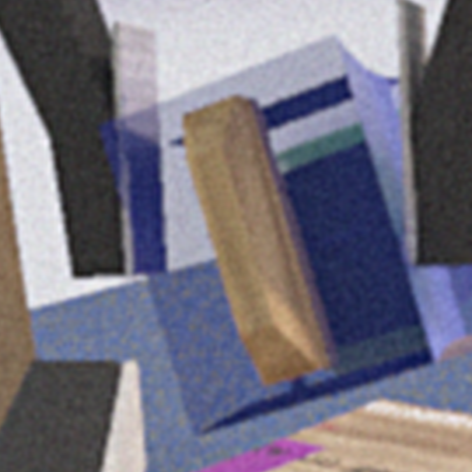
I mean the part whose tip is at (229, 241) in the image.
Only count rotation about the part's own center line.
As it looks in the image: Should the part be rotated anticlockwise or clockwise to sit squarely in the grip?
Clockwise
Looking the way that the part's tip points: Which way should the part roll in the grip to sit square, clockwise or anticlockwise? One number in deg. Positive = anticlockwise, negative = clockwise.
15.8
